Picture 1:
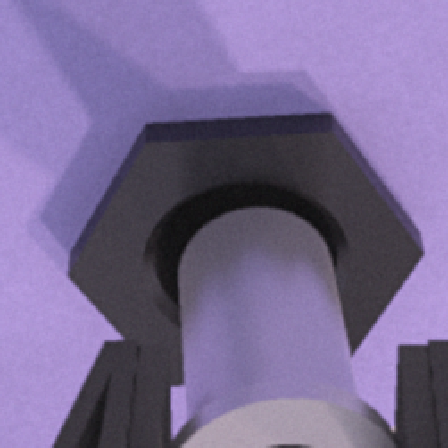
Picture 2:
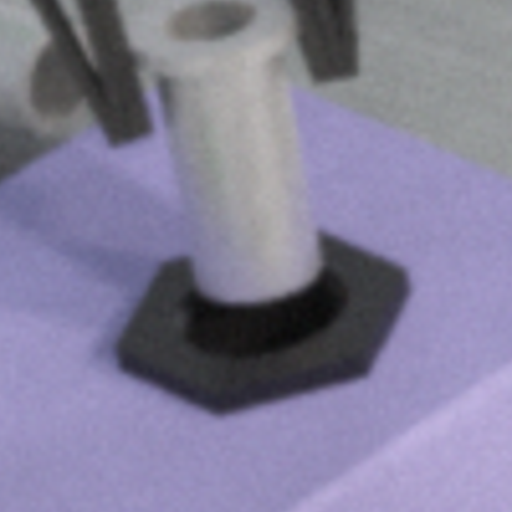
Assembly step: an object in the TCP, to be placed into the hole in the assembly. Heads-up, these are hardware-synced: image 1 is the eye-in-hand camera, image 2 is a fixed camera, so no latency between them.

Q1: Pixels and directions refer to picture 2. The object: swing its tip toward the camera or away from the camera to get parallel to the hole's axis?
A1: Away
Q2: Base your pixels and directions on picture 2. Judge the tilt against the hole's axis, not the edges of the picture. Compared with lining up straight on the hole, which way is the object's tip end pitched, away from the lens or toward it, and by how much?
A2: Toward the lens, 6°
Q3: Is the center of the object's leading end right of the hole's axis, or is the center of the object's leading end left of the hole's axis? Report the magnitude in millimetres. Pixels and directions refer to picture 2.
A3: 1 mm right
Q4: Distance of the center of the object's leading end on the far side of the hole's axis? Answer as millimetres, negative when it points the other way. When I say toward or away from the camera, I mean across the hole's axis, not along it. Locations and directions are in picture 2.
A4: 2
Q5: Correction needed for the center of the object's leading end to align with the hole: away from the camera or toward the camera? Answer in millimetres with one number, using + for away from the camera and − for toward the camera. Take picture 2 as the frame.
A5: -2
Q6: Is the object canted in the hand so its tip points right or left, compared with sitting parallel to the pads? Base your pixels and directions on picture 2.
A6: Left
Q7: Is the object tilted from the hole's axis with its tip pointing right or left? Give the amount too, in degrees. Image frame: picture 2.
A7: 1 degree left
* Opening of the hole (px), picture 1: (246, 265)
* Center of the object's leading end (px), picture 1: (255, 273)
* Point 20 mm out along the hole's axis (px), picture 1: (256, 433)
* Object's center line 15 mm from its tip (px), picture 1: (269, 383)
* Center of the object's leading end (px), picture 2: (258, 272)
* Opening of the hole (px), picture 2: (260, 307)
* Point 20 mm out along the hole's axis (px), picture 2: (223, 141)
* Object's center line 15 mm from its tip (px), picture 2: (233, 140)
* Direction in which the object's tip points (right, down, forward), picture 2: [0.13, 0.83, 0.55]
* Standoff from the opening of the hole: 3 mm
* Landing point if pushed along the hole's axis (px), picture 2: (264, 297)
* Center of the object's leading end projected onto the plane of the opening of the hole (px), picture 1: (254, 250)
